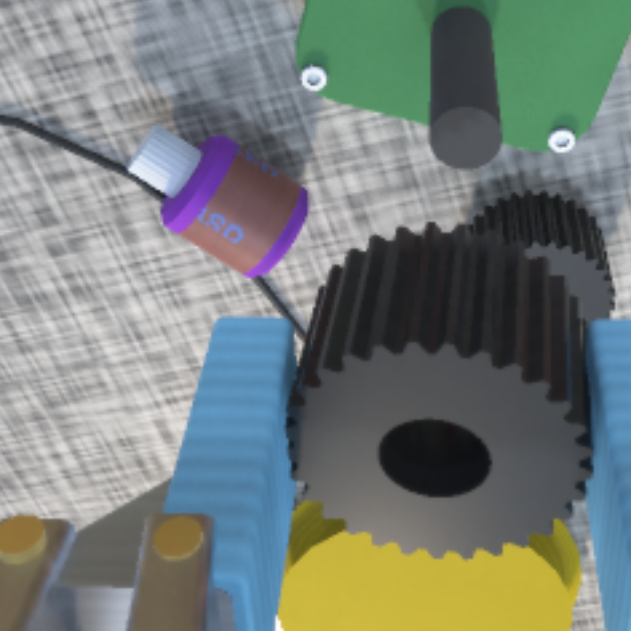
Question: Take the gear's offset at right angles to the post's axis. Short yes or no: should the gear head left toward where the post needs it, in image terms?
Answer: No

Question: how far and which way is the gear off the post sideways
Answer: 3.3 mm left

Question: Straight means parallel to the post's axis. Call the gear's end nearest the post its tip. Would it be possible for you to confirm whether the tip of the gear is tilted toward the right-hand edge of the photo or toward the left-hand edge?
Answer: It is tilted toward the right-hand edge.

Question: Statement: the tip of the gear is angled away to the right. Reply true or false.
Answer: true

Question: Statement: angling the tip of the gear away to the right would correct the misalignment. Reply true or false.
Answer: false
